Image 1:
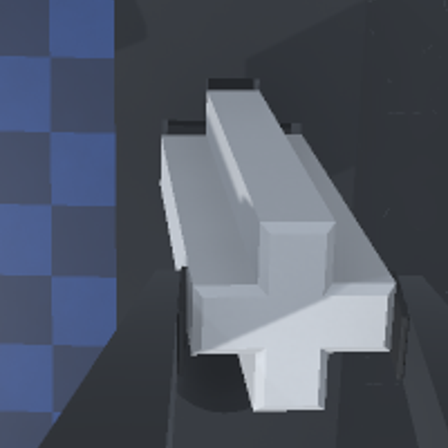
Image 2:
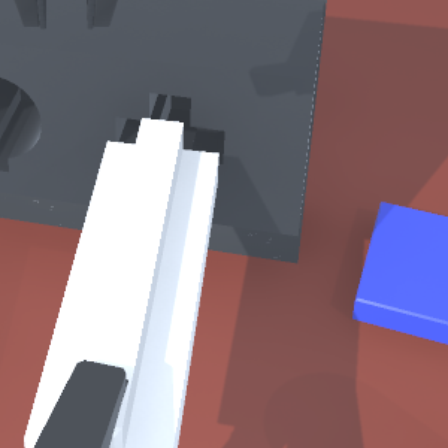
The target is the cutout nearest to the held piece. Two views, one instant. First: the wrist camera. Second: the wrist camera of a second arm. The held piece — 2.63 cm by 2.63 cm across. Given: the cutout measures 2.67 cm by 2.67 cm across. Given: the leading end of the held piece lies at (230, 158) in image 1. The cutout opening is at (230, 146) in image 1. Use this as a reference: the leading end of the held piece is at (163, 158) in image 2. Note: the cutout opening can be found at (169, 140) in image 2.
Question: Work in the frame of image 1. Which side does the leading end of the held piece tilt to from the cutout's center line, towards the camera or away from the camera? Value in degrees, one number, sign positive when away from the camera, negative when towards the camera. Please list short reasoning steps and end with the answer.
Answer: Leading end at (230, 158)
50 mm back along its center line: (263, 243)
If it were straight, that would be at (232, 254)
The difference has a component of 9.6 px towards the camera
At about 6.16 px/mm, that's 9.6 / 6.16 = 1.6 mm
Its rear end leans asin(1.6 / 50) = 2° that way, so its leading end points away from the camera
Final answer: 2

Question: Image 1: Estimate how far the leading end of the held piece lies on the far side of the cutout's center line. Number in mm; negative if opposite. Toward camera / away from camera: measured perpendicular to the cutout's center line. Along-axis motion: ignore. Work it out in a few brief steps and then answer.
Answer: Image 1: leading end at (230, 158), cutout at (230, 146)
Image 2: leading end at (163, 158), cutout at (169, 140)
Let g be the gap along the axis, d the offset away from image 1's camera, and s the offset to the right in image 1
s ≈ -0.1 mm
In image 1 it looks 2.2 mm out along the axis: 0.28 g + 0.96 d = 2.2
In image 2 it looks 4.5 mm out along the axis: 0.61 g + 0.2 d + 0.76 s = 4.5
Solving: g = 7.5 mm, d = 0.1 mm
Final answer: 0.1
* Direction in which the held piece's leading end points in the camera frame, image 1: [-0.08, -0.37, 0.93]
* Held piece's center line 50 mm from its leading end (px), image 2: (127, 328)
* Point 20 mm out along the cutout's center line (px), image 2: (153, 192)
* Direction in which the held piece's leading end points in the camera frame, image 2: [0.21, -0.59, 0.78]
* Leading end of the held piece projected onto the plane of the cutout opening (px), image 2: (168, 140)
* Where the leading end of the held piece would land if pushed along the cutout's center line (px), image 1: (230, 147)
